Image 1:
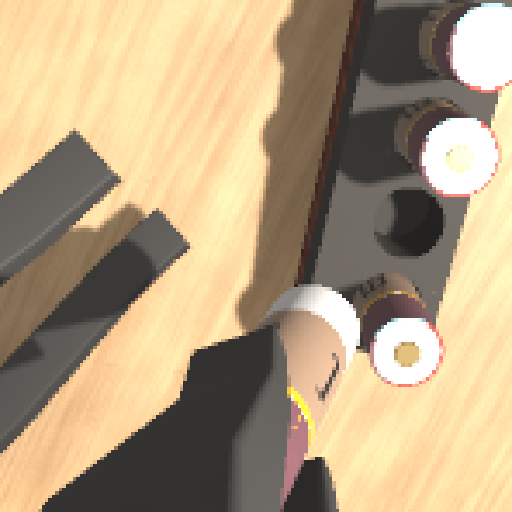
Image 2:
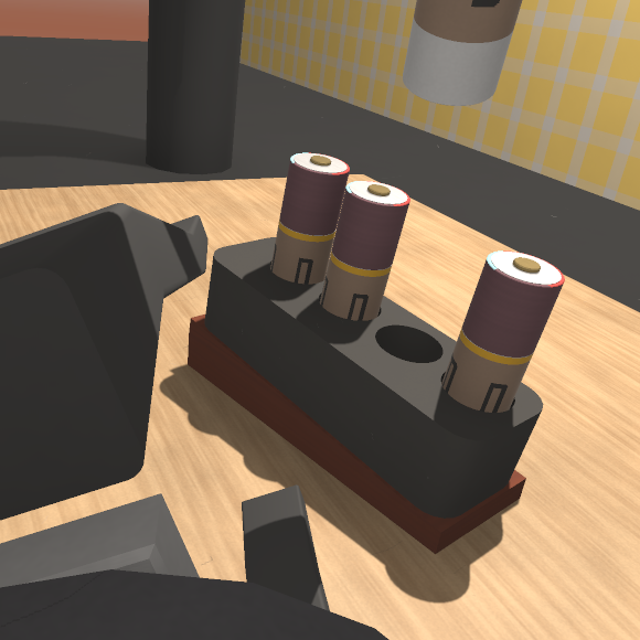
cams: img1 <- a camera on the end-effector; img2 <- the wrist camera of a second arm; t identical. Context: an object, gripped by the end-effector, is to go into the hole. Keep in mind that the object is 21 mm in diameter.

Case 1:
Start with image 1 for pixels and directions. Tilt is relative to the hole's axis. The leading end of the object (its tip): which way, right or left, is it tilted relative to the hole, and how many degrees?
Right, 17°
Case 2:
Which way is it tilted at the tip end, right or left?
right
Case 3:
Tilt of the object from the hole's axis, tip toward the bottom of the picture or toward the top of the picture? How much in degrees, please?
up, 5°
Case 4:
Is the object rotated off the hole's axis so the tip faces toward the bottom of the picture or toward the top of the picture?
up
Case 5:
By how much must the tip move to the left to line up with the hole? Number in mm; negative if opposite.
-35
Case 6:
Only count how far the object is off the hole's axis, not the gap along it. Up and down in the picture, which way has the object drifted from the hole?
Down
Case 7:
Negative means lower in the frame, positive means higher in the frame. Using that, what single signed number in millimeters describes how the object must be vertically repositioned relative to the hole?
+3 mm
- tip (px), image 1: (314, 327)
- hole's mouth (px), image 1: (408, 223)
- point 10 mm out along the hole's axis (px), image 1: (413, 231)
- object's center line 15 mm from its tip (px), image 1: (297, 355)
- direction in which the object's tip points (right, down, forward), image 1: [0.26, -0.42, 0.87]
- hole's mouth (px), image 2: (409, 343)
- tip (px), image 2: (448, 82)
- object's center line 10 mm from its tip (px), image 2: (458, 40)
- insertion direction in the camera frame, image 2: [-0.14, 0.84, 0.53]
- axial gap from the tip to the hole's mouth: 87 mm
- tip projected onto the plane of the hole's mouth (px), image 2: (361, 388)
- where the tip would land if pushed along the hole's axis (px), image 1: (297, 233)
